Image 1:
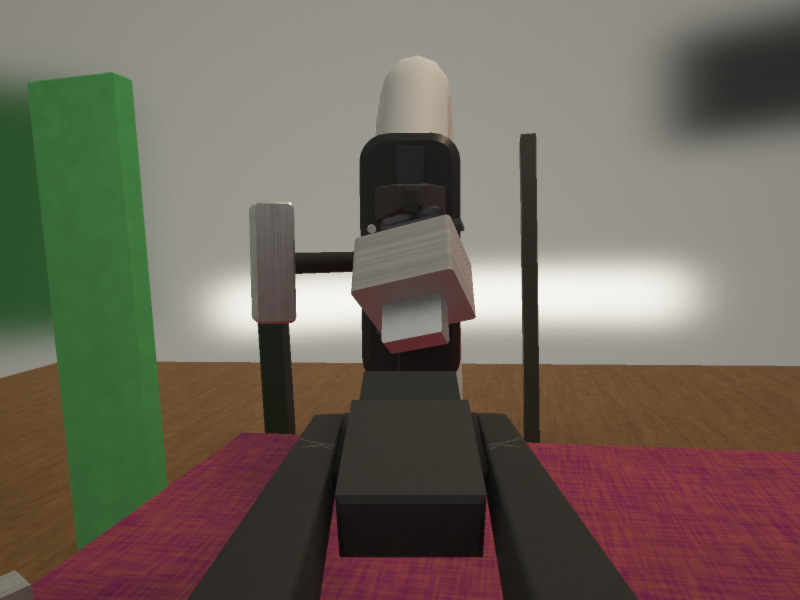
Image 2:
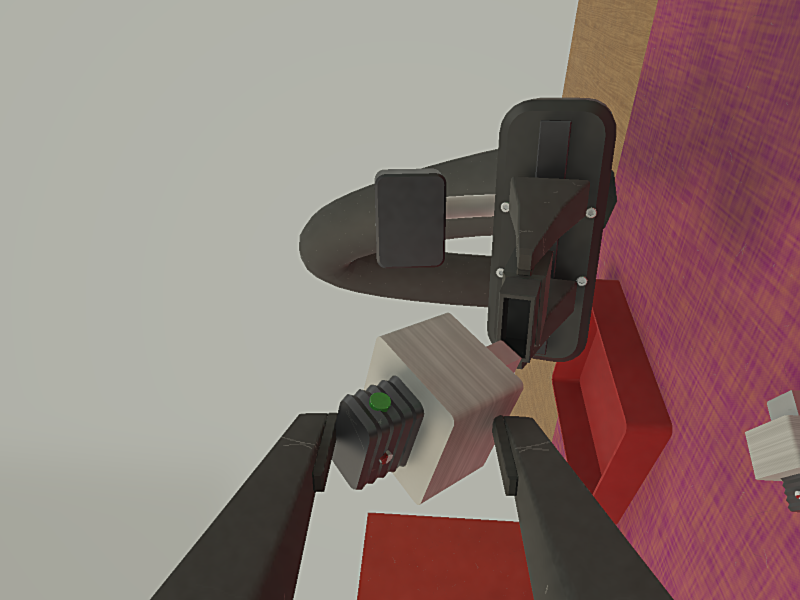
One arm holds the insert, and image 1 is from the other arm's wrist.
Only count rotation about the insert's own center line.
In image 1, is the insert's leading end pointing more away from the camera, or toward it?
toward
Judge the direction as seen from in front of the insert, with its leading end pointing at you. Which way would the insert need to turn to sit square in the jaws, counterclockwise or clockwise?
clockwise
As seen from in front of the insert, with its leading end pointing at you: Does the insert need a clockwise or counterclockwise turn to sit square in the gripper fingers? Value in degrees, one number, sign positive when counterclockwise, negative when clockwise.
-19.7
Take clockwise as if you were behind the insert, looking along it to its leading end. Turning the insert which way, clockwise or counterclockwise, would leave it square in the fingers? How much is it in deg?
counterclockwise, 19.7 degrees
